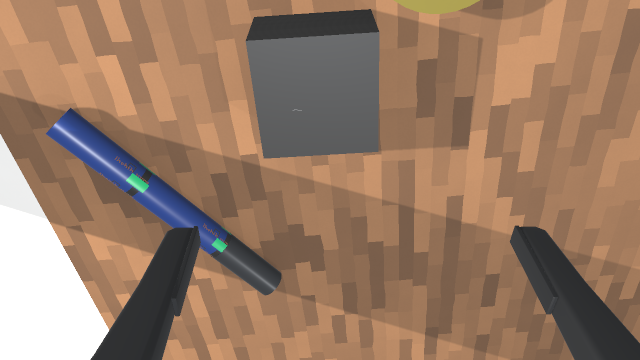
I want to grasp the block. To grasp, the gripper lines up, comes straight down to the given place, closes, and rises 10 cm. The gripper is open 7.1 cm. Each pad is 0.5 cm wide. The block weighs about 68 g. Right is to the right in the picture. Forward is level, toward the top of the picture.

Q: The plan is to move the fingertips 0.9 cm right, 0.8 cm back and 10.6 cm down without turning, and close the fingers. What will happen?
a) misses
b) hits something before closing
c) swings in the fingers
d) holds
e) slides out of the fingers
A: b

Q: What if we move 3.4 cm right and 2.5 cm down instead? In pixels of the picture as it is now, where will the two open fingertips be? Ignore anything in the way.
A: [342, 171] and [602, 171]

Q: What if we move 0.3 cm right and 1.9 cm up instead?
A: [195, 299] and [560, 298]

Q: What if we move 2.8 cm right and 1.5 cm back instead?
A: [322, 280] and [609, 279]

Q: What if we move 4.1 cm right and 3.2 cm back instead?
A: [370, 324] and [634, 323]

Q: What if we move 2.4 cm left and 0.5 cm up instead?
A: [84, 249] and [410, 248]
